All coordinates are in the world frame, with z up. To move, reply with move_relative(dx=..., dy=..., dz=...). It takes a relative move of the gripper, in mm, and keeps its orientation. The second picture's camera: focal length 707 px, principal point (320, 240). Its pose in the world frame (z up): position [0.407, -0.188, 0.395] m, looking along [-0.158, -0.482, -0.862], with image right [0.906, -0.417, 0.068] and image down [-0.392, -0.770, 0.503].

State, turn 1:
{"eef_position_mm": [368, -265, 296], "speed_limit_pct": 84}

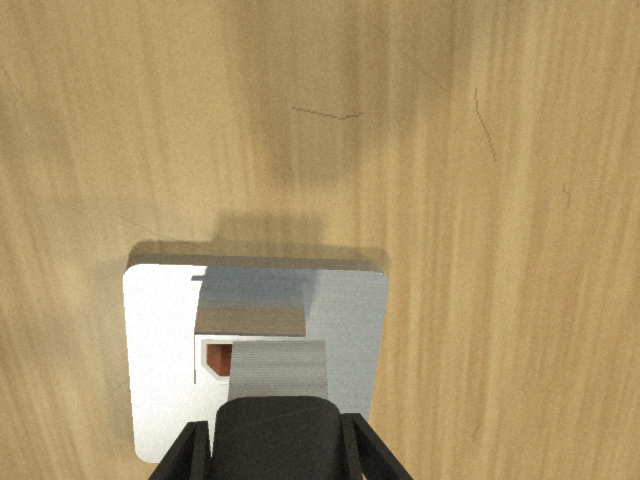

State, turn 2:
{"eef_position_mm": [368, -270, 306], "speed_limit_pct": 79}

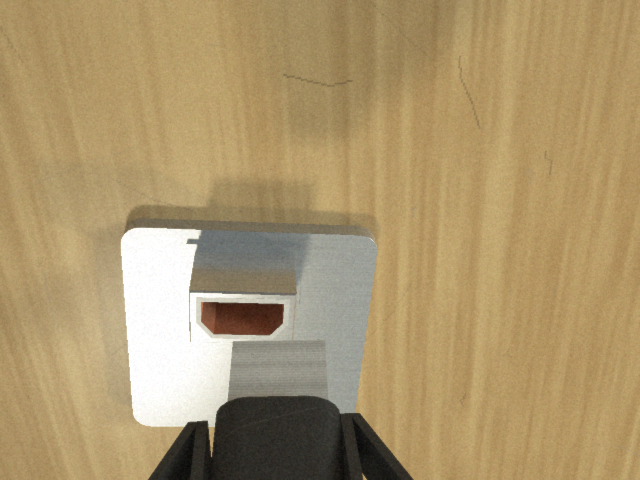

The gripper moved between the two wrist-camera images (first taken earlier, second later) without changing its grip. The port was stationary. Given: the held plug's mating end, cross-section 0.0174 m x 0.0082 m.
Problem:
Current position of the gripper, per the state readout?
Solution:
[368, -270, 306]

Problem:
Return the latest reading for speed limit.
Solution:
79%

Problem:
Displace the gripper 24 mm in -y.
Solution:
move_relative(dx=0, dy=-24, dz=0)

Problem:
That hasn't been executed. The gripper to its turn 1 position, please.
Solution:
move_relative(dx=0, dy=5, dz=-10)
